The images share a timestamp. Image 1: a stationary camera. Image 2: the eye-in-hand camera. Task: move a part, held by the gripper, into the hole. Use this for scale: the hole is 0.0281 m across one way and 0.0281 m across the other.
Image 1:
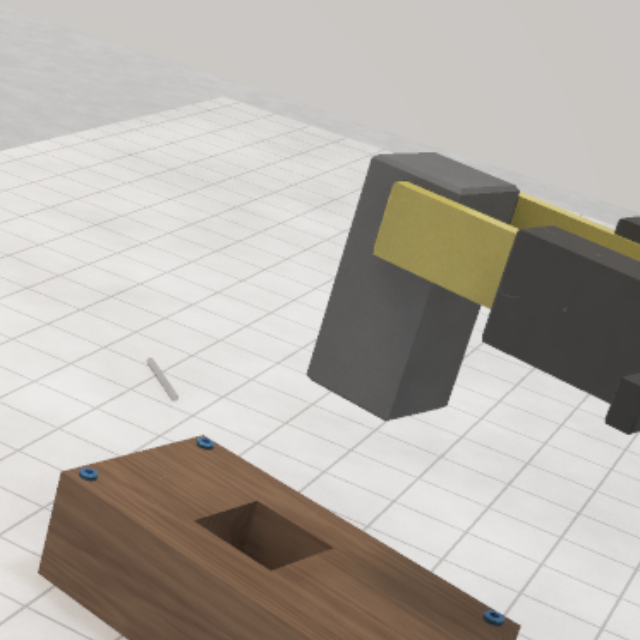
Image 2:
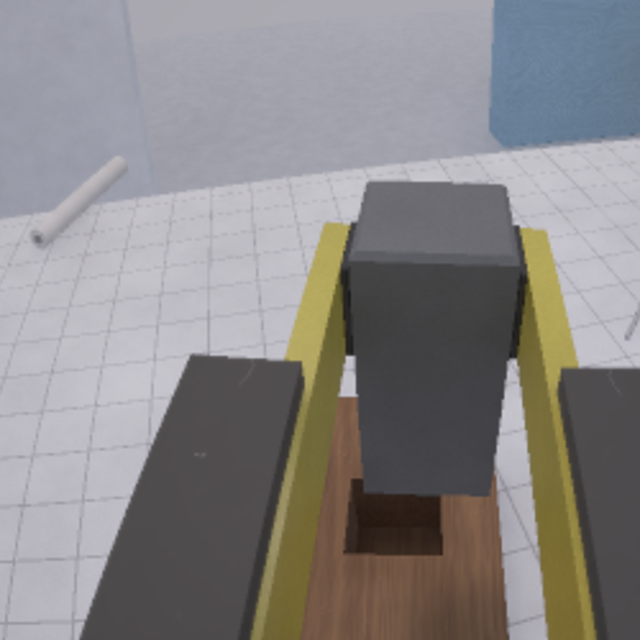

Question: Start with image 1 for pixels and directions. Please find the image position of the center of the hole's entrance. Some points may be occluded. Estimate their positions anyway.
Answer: (263, 534)
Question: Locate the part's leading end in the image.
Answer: (375, 394)
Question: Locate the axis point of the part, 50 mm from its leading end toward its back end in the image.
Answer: (432, 216)
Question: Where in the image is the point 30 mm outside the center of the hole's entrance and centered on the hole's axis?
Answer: (291, 438)
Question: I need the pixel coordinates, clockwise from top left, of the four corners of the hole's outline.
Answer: (193, 520), (257, 500), (334, 547), (270, 571)
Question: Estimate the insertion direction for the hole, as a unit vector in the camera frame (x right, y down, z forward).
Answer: [-0.20, 0.91, 0.37]
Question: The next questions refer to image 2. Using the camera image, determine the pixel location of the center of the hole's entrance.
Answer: (394, 515)
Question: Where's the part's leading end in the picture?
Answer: (428, 451)
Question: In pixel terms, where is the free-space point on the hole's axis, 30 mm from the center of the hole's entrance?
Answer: (390, 452)
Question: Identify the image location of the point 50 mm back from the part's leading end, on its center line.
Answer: (433, 273)
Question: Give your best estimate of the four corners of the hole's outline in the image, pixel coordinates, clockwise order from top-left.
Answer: (351, 478), (441, 479), (442, 555), (343, 553)
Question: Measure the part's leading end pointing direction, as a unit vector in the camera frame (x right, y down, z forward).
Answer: [-0.03, 0.86, 0.52]
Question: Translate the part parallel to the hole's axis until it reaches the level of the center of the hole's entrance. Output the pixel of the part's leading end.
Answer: (428, 557)
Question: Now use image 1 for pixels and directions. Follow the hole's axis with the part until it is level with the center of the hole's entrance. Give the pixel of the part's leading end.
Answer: (327, 552)
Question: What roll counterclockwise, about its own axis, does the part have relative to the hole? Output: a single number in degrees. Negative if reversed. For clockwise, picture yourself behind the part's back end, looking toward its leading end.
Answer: -1
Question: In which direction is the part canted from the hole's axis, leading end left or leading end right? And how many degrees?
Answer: Left, 1°
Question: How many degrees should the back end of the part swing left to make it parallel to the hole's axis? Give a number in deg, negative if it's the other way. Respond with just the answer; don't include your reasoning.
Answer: +1
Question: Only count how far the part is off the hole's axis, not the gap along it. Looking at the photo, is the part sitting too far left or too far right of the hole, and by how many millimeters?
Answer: Too far right, 17.8 mm
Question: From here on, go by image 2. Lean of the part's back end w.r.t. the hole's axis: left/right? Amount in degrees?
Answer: Right, 1°
